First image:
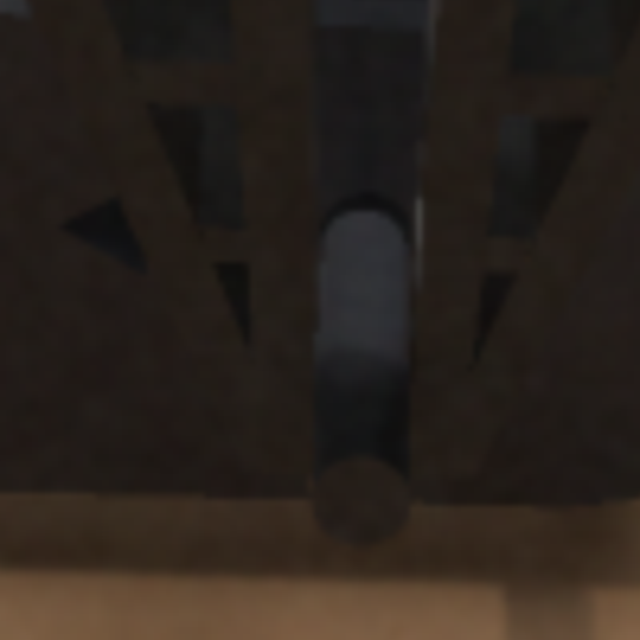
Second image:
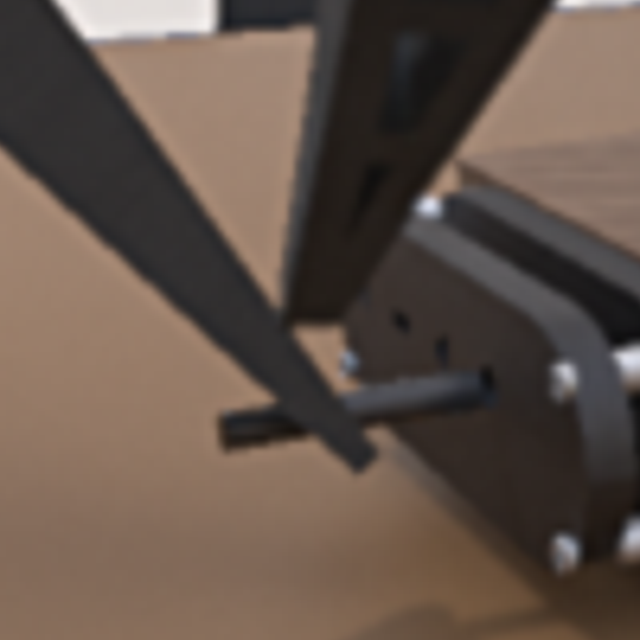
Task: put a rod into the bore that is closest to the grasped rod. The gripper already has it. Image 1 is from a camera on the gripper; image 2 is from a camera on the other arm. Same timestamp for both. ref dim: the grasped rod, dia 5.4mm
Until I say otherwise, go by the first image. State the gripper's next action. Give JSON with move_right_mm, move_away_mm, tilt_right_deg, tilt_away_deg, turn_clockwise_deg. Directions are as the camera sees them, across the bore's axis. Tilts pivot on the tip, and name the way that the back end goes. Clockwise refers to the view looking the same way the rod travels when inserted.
{"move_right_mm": 0.2, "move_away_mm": -0.1, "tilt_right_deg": 0, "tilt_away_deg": 0, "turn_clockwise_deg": 0}
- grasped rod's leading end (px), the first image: (363, 249)
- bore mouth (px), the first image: (366, 236)
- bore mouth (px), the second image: (488, 387)
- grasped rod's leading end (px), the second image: (475, 390)
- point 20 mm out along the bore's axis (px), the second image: (344, 411)
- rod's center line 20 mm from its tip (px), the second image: (331, 414)
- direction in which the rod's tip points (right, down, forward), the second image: [0.96, -0.17, 0.23]
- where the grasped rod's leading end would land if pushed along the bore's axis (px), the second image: (488, 388)
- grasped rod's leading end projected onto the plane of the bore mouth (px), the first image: (364, 238)
